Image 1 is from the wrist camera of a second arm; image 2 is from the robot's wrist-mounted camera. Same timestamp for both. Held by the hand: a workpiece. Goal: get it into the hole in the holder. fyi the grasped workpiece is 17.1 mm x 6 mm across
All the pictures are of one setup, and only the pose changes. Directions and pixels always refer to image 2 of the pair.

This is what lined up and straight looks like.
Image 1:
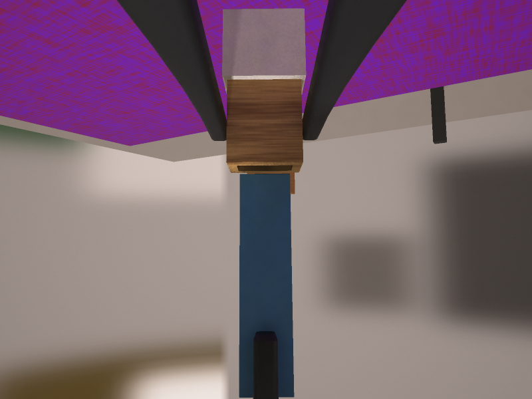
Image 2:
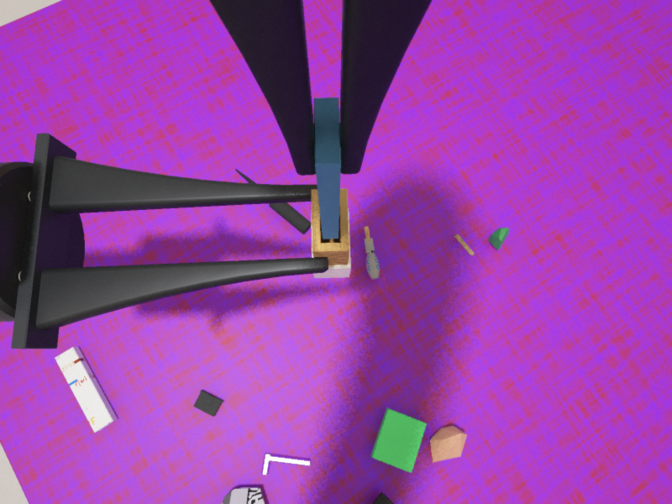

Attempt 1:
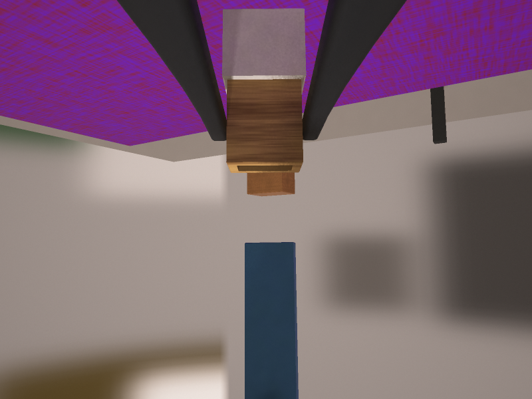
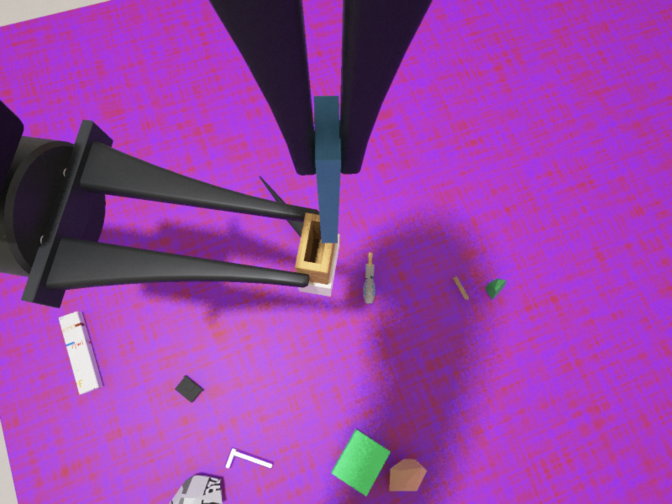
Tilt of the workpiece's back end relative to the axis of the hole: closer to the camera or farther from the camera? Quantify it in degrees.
0°

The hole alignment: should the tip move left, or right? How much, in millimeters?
5.7 mm left

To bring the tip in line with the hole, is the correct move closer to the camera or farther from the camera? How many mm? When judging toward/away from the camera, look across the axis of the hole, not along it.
0.4 mm closer
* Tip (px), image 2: [328, 222]
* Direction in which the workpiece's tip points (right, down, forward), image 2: [-0.01, 0.25, 0.97]

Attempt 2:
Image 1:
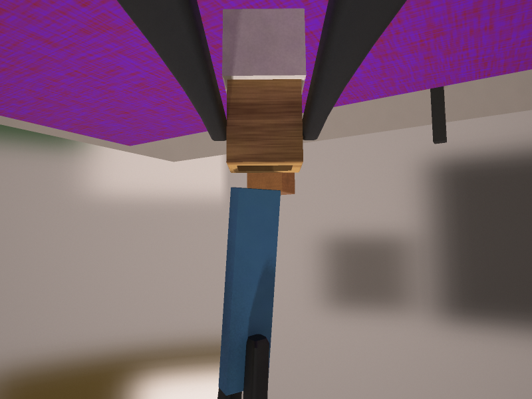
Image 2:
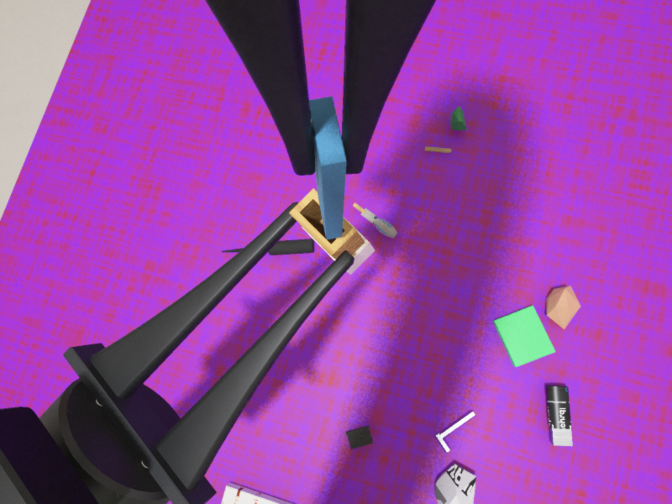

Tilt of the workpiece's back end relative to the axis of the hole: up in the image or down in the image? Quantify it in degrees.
4° up

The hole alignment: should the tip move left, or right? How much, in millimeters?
4.5 mm left
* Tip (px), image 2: [329, 217]
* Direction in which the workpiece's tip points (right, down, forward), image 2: [0.00, 0.22, 0.98]

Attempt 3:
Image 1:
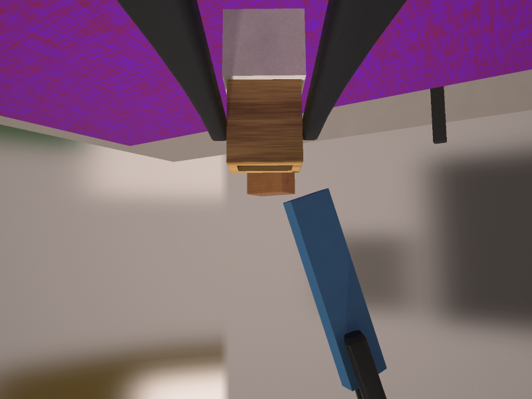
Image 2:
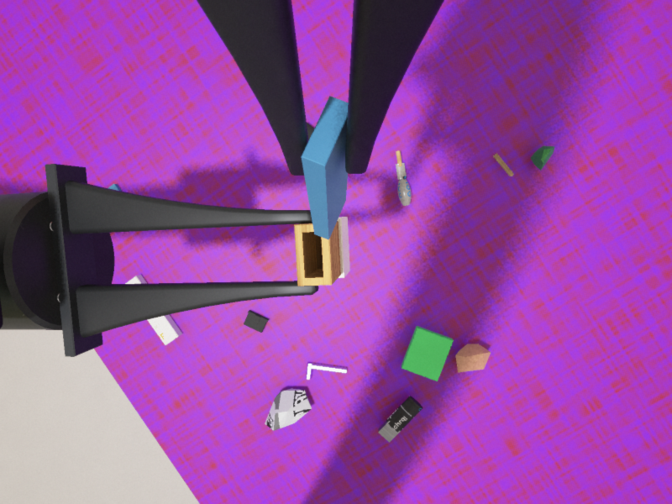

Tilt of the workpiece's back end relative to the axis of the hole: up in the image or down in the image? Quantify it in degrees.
18° up

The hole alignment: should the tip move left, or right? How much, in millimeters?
8.5 mm left

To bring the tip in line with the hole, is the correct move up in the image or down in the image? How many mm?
15.5 mm down
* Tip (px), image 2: [330, 217]
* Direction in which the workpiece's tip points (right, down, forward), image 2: [0.00, 0.22, 0.98]

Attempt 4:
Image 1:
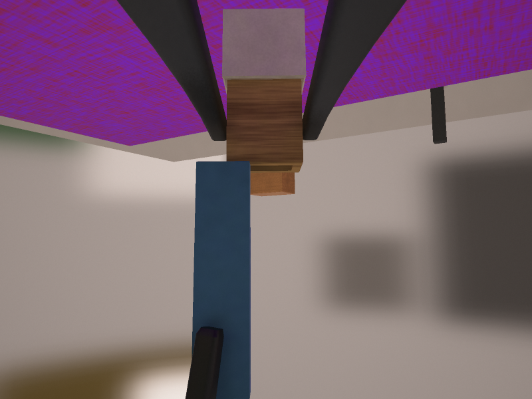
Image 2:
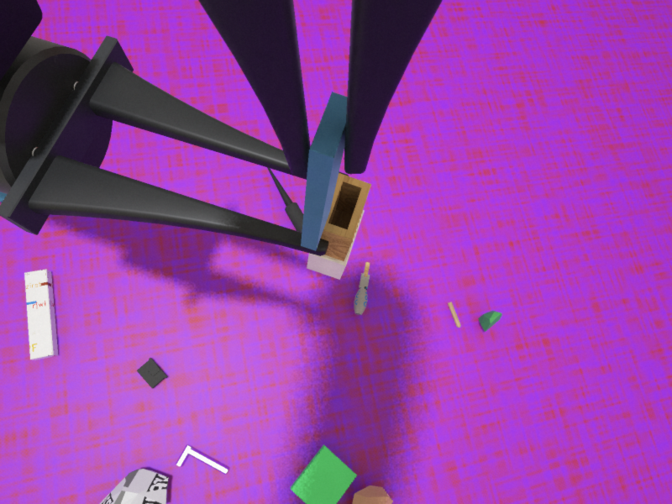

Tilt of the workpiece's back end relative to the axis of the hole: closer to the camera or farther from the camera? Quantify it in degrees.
0°

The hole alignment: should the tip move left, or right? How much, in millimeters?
9.1 mm right

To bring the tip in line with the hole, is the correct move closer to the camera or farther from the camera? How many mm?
12.5 mm farther
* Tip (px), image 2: [315, 228]
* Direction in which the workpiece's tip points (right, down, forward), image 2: [-0.10, 0.30, 0.95]
